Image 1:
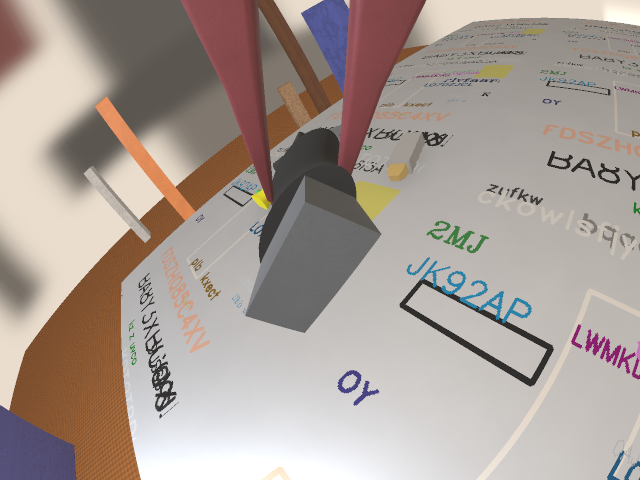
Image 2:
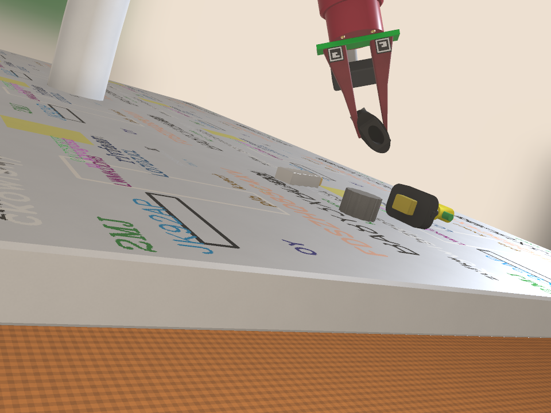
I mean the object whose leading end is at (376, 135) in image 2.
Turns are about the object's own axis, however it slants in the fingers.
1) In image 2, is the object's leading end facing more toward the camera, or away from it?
Toward
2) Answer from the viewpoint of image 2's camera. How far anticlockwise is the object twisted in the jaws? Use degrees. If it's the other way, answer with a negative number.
26
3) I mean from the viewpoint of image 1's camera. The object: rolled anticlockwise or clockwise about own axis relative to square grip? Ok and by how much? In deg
Clockwise, 26°
